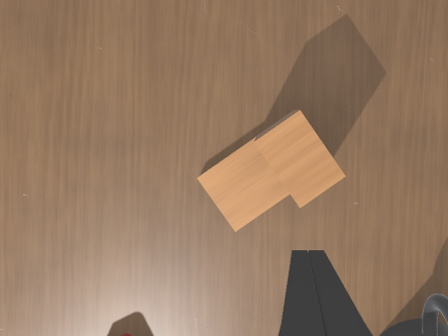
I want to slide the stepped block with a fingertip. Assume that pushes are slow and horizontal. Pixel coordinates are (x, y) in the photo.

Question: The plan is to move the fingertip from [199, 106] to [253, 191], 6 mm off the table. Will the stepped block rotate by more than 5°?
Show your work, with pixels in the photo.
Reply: In the photo, it goes mostly down.
The center of mass is at [284, 160].
The push's line passes left of the center of mass.
Pushing down, left of the center of mass, turns it counterclockwise.
Answer: Yes.
